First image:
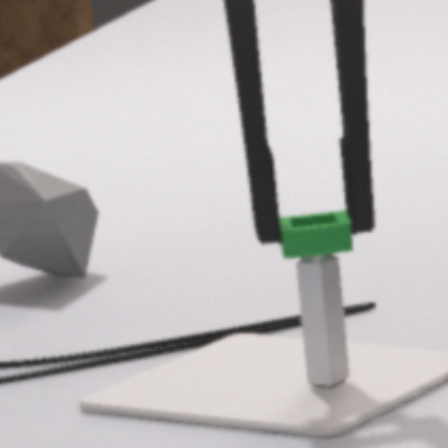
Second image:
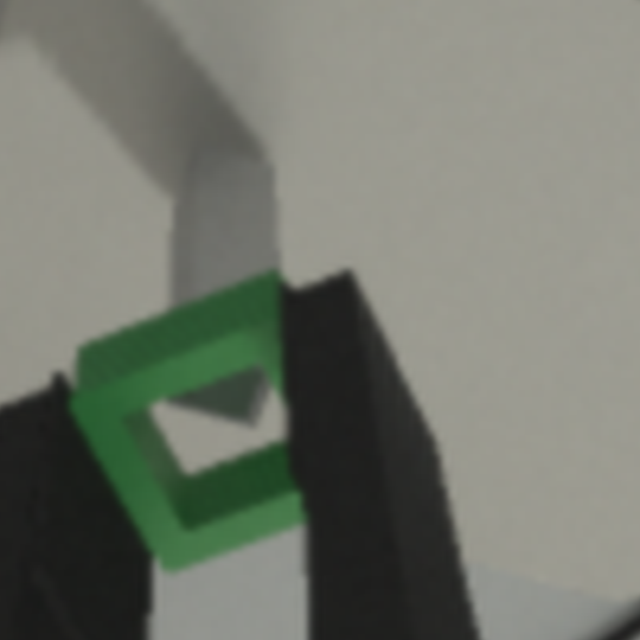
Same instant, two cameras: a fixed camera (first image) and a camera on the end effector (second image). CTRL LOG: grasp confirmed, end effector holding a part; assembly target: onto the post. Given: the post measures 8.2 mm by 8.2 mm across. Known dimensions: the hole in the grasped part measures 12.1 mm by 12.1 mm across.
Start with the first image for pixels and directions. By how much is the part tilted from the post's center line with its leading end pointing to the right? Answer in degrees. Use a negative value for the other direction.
0
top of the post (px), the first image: (317, 255)
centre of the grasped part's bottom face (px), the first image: (316, 248)
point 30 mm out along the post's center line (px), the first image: (307, 148)
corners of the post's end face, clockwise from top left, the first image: (302, 257), (315, 252), (331, 253), (318, 258)
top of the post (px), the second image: (224, 386)
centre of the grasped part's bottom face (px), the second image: (222, 393)
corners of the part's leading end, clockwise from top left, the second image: (72, 346), (279, 264), (368, 440), (167, 516)
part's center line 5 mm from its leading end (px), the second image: (222, 428)
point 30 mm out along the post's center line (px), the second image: (226, 628)
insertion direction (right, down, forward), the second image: [0.00, -0.37, 0.93]
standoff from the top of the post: 2 mm
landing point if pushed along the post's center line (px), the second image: (221, 379)
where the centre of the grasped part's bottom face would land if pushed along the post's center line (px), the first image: (316, 256)
